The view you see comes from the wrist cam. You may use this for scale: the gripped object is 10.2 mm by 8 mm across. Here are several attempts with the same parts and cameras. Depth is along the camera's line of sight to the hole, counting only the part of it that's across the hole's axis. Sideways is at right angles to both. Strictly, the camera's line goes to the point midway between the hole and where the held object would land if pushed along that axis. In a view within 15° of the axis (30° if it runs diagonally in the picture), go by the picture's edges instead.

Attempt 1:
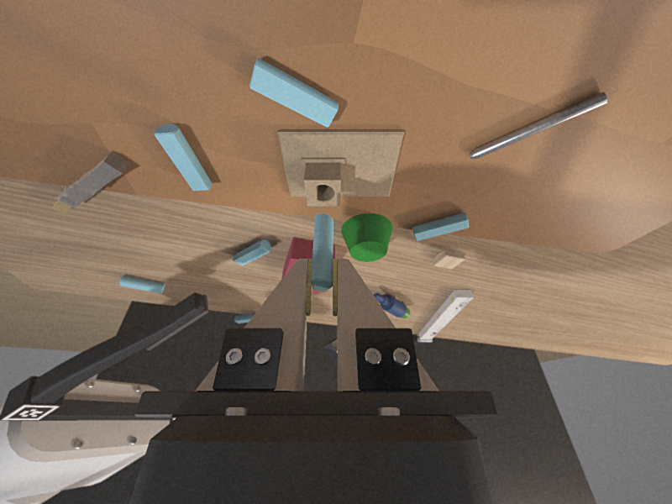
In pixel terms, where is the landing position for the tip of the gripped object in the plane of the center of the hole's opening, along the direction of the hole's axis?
x=323, y=193

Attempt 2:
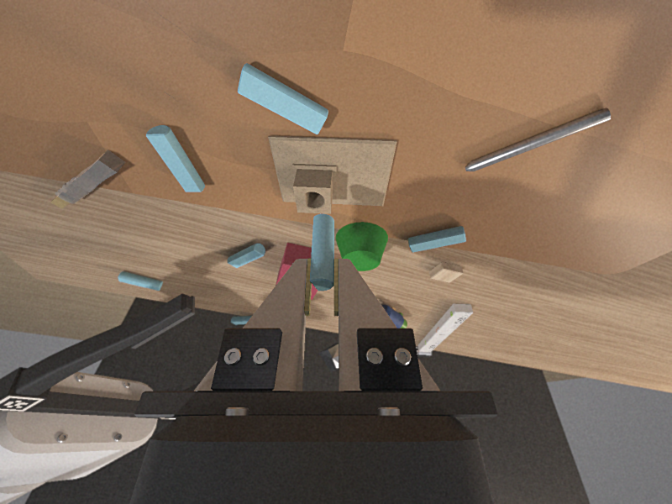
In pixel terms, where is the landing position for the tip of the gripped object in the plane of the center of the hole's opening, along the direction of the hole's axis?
x=325, y=201

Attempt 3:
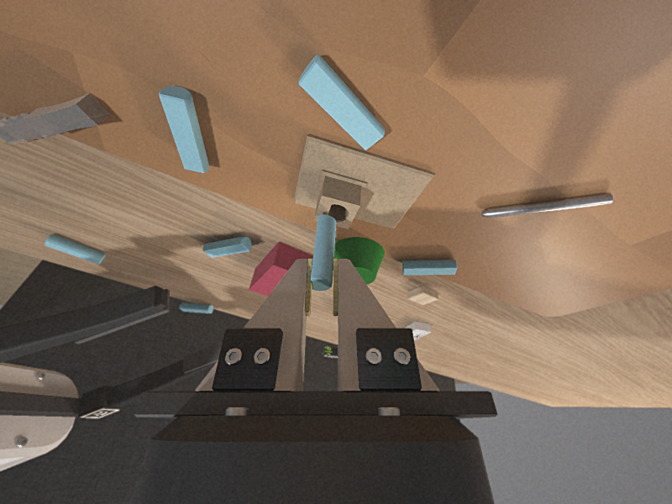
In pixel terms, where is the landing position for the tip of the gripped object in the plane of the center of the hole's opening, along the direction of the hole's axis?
x=325, y=217

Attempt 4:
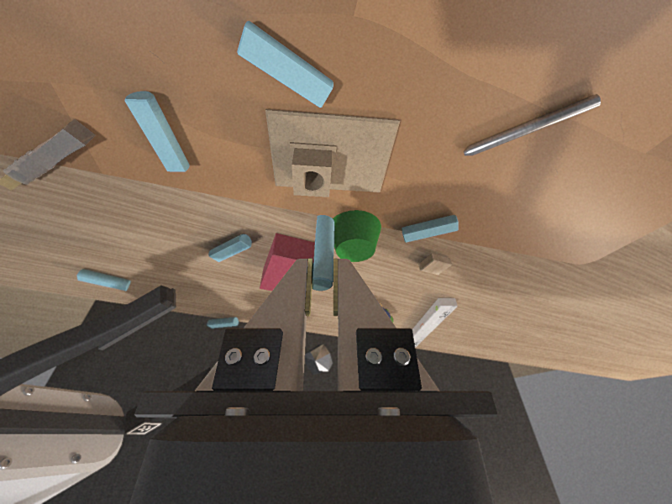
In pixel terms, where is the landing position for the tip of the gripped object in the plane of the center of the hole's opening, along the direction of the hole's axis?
x=323, y=199

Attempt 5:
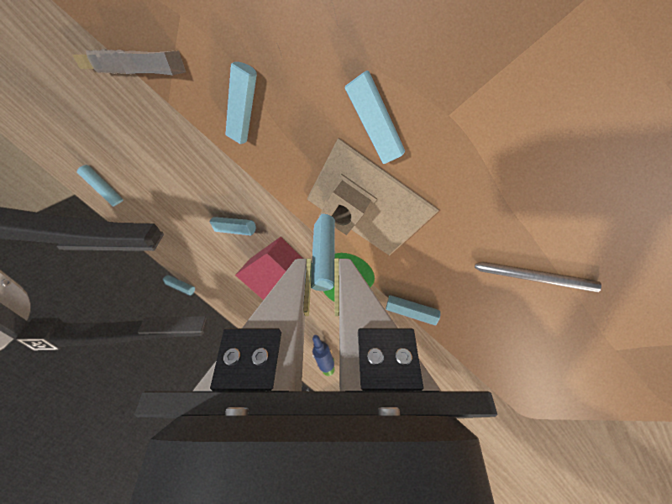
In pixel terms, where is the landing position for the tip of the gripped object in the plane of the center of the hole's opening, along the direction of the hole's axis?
x=331, y=209

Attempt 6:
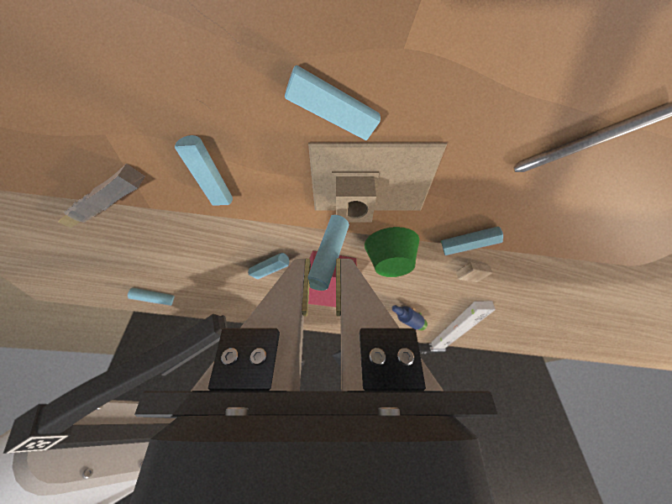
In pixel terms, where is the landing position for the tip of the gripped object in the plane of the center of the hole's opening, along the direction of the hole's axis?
x=338, y=214
